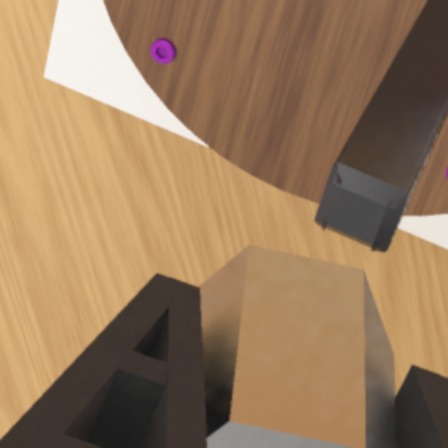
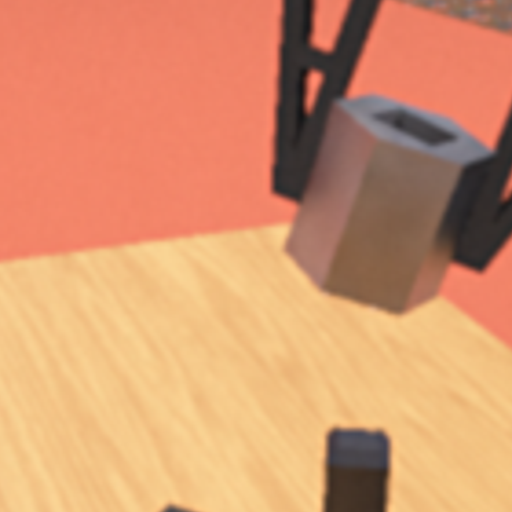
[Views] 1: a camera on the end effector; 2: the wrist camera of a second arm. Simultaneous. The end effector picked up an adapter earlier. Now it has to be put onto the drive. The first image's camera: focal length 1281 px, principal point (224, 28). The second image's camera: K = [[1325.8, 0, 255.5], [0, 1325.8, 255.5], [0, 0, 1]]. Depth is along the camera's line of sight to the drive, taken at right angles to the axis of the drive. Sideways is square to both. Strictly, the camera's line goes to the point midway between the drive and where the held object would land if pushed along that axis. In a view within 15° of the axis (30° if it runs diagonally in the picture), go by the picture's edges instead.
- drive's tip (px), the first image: (356, 216)
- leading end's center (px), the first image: (284, 328)
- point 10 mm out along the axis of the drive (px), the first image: (332, 263)
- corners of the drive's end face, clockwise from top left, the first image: (334, 176), (397, 203), (377, 254), (316, 228)
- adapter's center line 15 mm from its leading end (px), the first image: (276, 444)
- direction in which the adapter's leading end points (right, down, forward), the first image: [0.09, -0.49, 0.87]
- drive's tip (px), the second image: (358, 438)
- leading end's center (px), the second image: (359, 275)
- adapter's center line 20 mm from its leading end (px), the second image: (409, 144)
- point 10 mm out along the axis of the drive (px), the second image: (362, 376)
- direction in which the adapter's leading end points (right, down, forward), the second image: [-0.30, 0.87, 0.39]
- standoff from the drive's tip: 24.8 mm
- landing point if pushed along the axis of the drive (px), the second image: (350, 432)
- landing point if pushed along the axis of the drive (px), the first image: (350, 201)

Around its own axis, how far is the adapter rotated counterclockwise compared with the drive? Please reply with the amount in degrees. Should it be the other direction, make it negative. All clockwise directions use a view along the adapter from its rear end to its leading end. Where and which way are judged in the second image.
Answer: -28

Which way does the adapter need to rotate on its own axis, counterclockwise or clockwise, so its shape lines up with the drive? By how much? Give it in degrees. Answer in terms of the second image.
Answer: counterclockwise, 28 degrees

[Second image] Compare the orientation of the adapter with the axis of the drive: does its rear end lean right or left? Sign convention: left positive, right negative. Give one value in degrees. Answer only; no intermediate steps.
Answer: -16

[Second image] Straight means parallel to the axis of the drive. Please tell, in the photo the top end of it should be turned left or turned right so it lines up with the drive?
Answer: left

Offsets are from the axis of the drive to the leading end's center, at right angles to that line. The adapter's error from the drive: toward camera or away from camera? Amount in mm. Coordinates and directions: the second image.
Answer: Away from camera, 1.6 mm.

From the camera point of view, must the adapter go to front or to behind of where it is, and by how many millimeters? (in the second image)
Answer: To front, 1.6 mm
